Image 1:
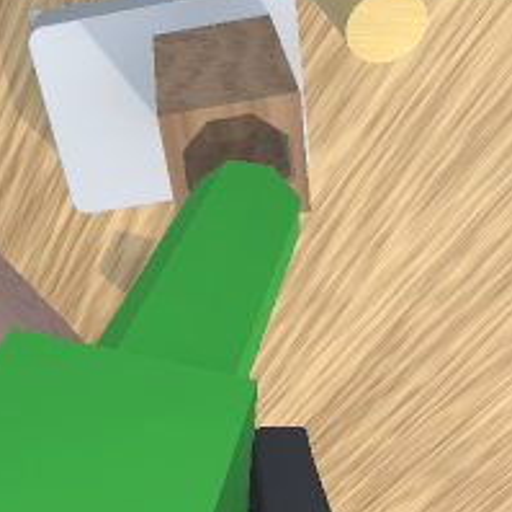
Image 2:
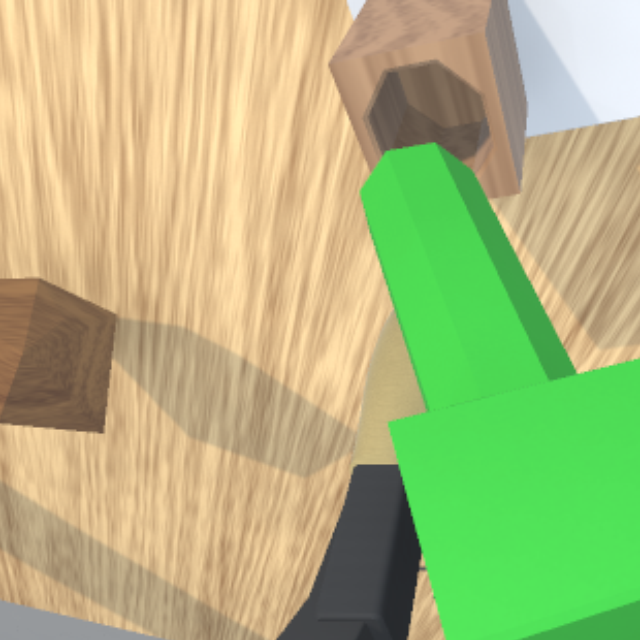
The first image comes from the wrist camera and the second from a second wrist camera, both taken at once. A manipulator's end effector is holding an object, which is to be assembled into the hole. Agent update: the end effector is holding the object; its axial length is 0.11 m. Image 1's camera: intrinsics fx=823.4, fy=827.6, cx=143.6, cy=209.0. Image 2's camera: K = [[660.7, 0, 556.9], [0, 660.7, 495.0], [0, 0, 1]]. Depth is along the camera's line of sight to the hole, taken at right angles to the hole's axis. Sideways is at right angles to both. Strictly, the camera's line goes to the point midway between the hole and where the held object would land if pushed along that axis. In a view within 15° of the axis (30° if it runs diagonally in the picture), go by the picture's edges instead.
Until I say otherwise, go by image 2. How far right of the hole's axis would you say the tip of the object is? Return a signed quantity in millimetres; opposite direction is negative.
1.9
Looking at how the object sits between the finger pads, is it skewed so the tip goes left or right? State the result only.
Left
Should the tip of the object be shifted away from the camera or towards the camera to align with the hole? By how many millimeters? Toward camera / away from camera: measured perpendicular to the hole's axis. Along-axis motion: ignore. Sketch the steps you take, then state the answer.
Image 2: tip at (421, 202), hole at (431, 133)
Image 1: tip at (246, 210), hole at (237, 166)
Let g be the gap along the axis, d the offset away from image 2's camera, and s the offset to the right in image 2
s ≈ 1.9 mm
In image 2 it looks 13.4 mm out along the axis: 0.42 g + 0.91 d - 0.01 s = 13.4
In image 1 it looks 10.4 mm out along the axis: 0.51 g - 0.69 d - 0.51 s = 10.4
Solving: g = 26.0 mm, d = 2.7 mm
Answer: Towards, 2.7 mm
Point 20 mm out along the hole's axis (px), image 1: (245, 208)
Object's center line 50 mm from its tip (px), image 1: (184, 341)
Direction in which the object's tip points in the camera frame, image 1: [0.33, -0.47, 0.82]
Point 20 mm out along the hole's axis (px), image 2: (419, 173)
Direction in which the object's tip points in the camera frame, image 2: [-0.33, -0.77, 0.54]
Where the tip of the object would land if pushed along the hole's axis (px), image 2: (435, 148)
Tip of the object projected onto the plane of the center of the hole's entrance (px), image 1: (235, 154)
